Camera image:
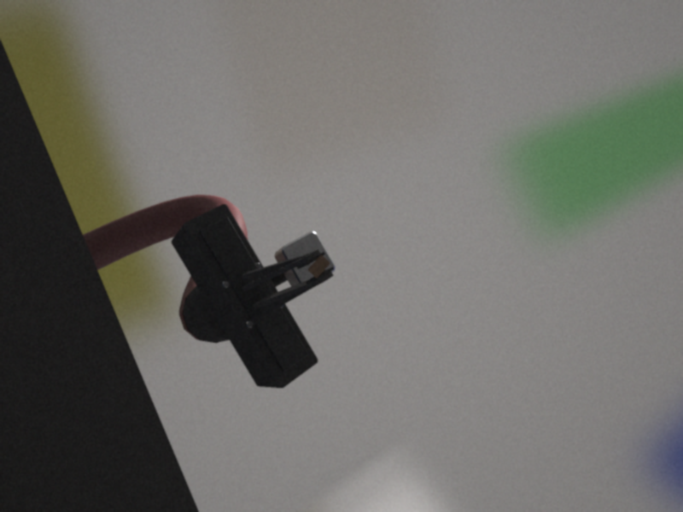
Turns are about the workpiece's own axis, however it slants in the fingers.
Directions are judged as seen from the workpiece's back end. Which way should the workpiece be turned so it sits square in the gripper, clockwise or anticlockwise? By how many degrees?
anticlockwise, 17°
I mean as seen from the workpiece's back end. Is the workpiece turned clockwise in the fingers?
yes
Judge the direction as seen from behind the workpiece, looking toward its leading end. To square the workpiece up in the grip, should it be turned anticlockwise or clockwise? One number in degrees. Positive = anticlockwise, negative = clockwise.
17
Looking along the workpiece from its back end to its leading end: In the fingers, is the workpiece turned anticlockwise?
no
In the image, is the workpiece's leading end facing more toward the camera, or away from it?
toward
